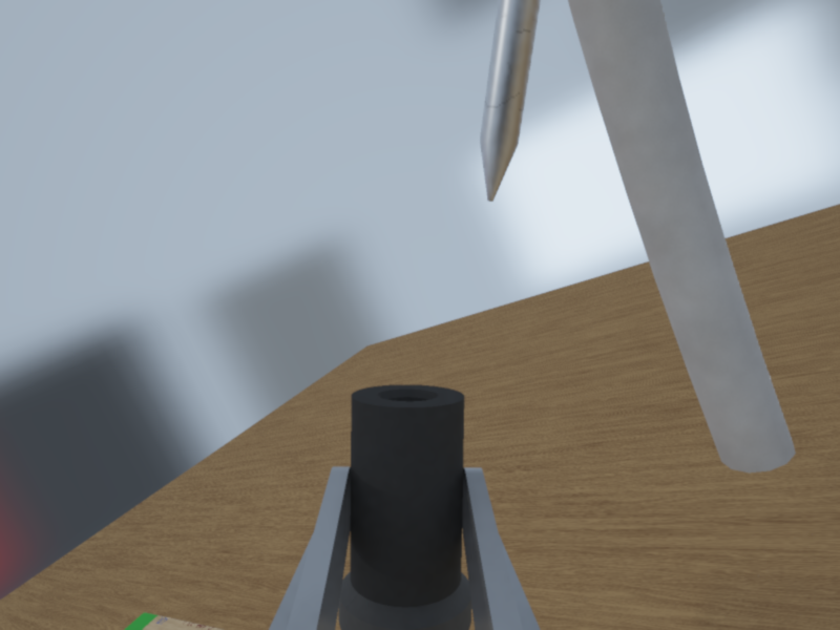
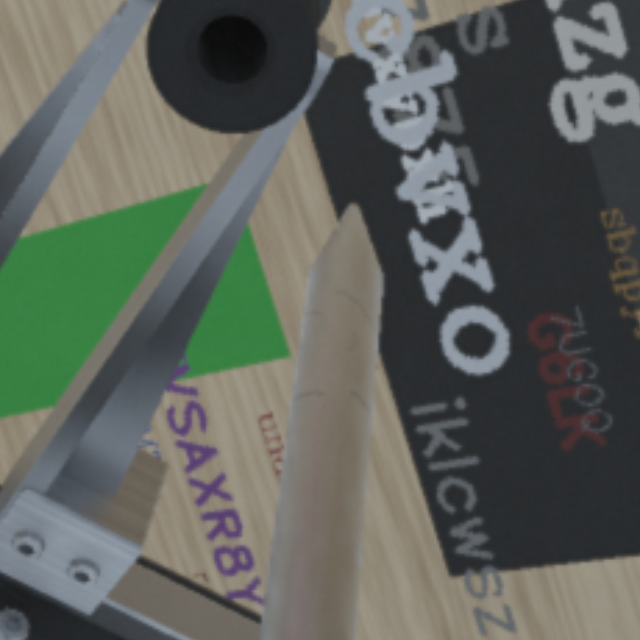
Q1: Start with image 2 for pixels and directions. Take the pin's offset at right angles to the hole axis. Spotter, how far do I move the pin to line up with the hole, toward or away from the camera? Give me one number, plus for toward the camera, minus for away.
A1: +2.7 mm
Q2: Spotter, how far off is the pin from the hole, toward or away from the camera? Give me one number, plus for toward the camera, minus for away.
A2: -2.7 mm
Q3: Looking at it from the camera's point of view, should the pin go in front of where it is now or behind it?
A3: front
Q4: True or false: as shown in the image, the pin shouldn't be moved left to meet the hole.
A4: False
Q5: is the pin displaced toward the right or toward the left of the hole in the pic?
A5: toward the right
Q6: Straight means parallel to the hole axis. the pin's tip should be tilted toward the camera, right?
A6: no
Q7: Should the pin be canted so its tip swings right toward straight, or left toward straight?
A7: Left
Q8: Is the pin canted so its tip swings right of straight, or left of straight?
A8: Right
